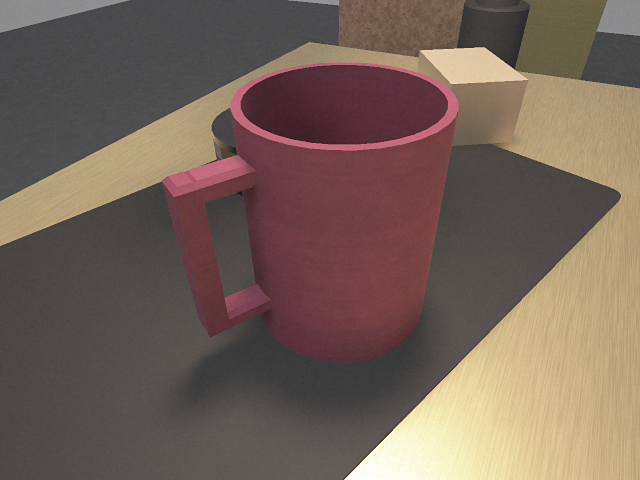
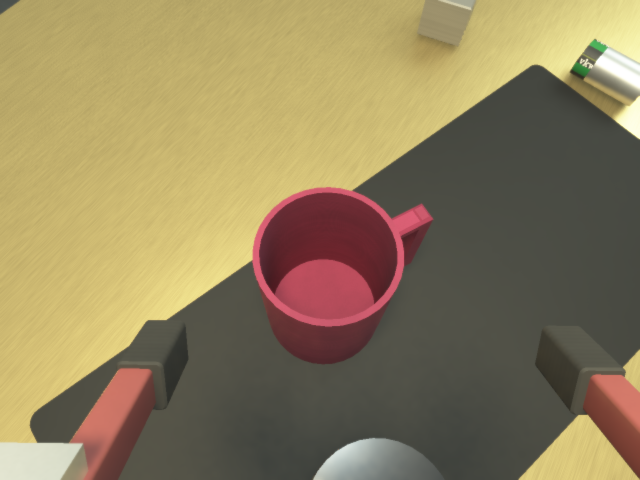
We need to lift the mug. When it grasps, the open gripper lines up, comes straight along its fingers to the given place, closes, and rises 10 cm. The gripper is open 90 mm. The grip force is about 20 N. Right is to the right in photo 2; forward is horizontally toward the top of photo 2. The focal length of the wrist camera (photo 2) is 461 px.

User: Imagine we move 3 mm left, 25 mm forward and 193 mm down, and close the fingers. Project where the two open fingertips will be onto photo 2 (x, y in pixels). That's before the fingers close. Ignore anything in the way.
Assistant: (258, 371) and (394, 373)

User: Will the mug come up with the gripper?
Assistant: No.
